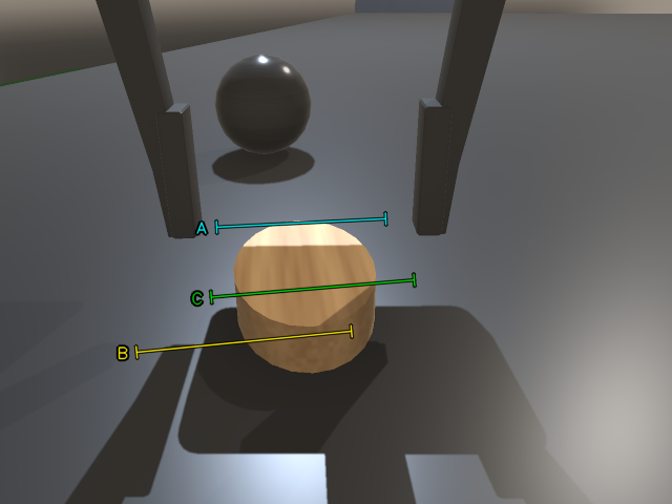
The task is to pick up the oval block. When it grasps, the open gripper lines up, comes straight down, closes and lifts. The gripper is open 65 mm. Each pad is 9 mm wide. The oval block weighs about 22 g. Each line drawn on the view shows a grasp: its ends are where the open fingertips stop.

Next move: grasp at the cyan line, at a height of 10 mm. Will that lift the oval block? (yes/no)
no
